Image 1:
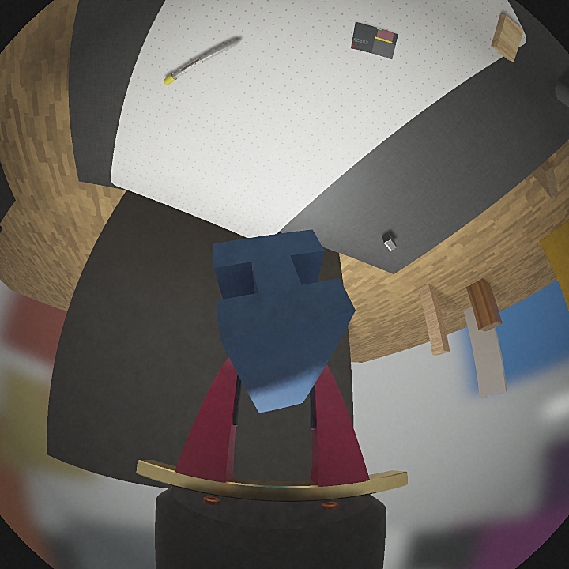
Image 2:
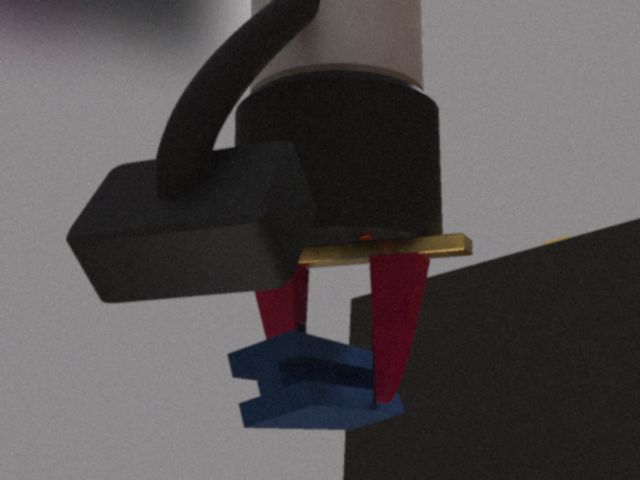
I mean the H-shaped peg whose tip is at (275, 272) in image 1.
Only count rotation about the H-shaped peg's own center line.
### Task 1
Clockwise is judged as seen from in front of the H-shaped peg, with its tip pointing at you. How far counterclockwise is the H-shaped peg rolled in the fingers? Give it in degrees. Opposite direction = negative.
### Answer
16
